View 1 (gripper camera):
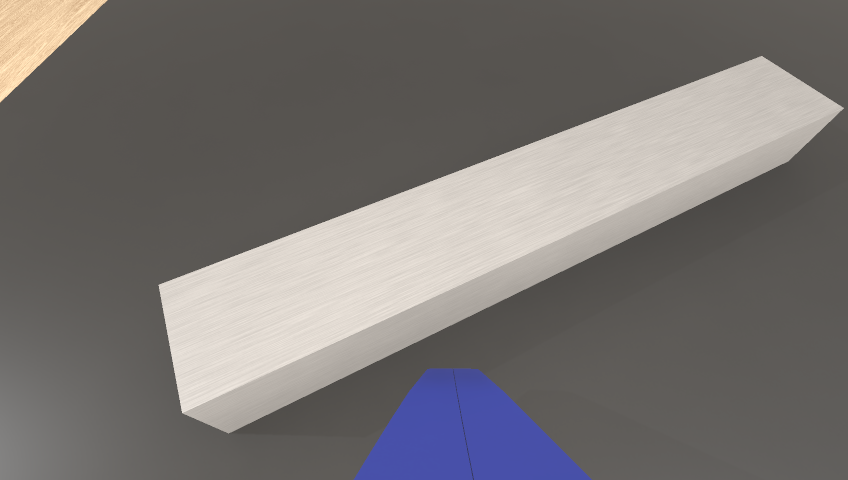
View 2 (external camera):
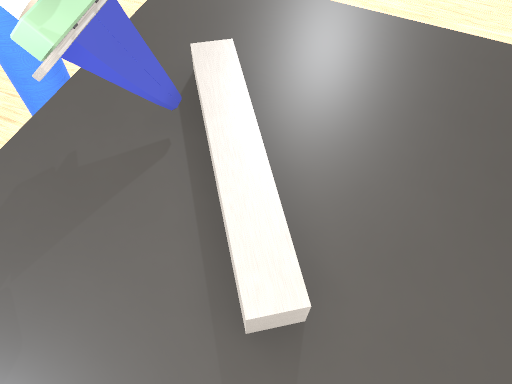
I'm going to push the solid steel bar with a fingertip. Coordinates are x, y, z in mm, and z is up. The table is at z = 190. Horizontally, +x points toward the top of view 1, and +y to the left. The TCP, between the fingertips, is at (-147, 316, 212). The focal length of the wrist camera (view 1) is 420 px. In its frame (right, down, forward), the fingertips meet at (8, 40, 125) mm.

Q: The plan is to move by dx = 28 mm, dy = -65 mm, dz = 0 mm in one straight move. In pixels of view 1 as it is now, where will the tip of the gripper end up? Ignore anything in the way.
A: (642, 291)

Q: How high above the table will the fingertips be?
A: 22 mm

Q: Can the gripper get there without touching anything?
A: Yes.
